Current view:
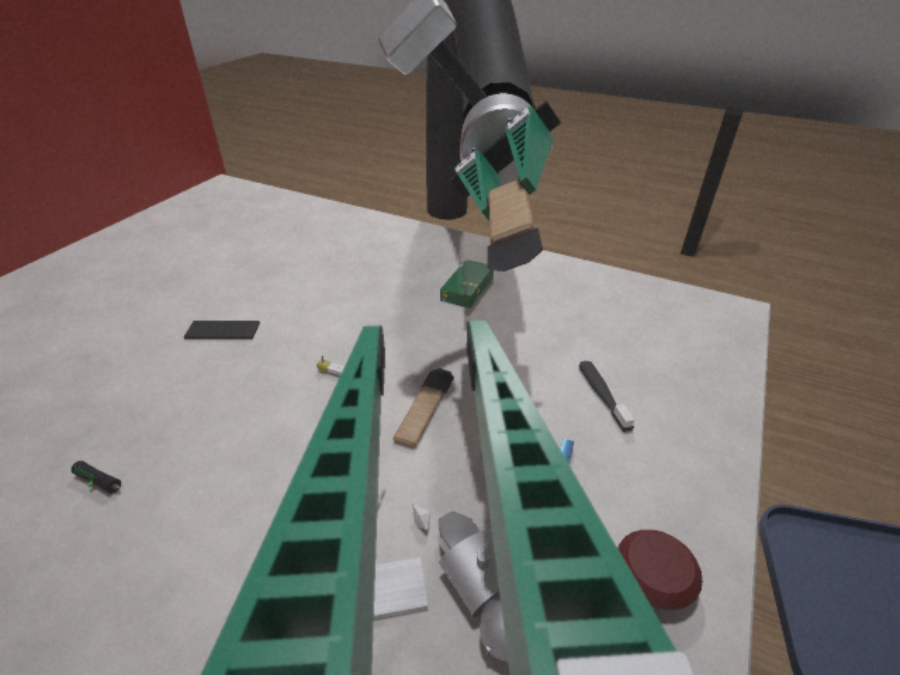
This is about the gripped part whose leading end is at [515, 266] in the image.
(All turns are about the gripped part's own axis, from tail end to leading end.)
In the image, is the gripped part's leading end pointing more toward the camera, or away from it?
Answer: toward
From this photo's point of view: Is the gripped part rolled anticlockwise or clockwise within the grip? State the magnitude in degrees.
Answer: 16.5° clockwise
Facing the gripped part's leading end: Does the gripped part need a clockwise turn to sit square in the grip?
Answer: no
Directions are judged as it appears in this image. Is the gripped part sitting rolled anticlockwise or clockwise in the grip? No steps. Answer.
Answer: clockwise
